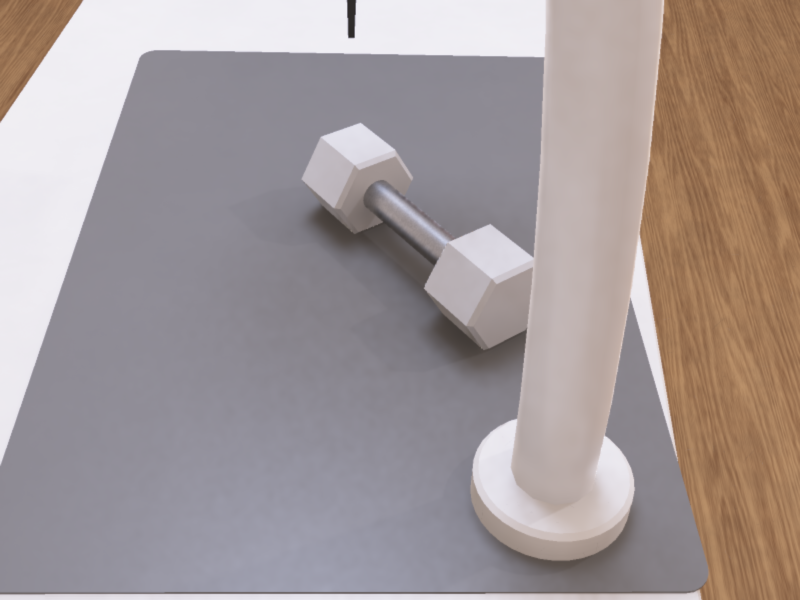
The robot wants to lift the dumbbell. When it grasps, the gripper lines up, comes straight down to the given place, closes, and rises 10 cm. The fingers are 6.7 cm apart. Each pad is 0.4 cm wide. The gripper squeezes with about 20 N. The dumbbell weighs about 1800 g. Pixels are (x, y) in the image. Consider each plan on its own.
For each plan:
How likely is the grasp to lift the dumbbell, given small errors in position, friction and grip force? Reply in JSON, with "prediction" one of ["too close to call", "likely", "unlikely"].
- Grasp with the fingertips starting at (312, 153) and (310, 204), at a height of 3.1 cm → {"prediction": "unlikely"}
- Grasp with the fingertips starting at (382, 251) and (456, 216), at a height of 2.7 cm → {"prediction": "too close to call"}
